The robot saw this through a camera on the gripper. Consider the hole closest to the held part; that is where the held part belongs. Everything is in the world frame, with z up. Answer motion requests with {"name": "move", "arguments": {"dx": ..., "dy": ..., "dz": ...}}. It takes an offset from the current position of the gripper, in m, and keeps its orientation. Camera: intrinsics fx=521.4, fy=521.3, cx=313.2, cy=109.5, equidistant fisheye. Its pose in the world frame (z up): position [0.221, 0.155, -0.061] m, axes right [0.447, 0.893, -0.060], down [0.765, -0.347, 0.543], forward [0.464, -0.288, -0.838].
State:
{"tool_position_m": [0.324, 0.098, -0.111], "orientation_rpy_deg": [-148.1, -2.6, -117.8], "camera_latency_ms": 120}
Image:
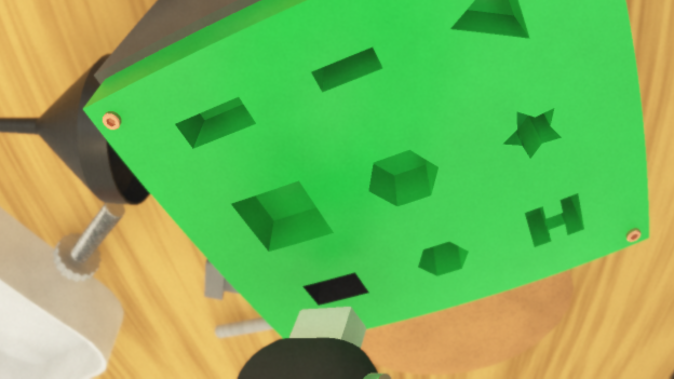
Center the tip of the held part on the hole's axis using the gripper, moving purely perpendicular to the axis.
{"name": "move", "arguments": {"dx": 0.004, "dy": -0.002, "dz": 0.000}}
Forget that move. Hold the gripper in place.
{"name": "move", "arguments": {"dx": 0.000, "dy": 0.000, "dz": 0.000}}
